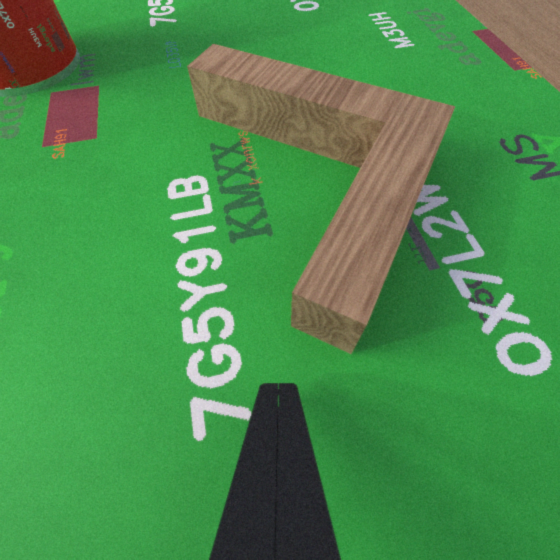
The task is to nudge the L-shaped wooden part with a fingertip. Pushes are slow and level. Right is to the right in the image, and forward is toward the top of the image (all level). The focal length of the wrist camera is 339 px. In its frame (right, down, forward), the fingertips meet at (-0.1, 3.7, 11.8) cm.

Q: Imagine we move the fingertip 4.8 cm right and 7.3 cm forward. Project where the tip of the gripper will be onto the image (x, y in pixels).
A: (384, 222)

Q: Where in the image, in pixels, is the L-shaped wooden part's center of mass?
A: (332, 153)

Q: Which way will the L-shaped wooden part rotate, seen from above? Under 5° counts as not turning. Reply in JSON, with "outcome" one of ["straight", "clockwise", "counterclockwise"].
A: {"outcome": "counterclockwise"}
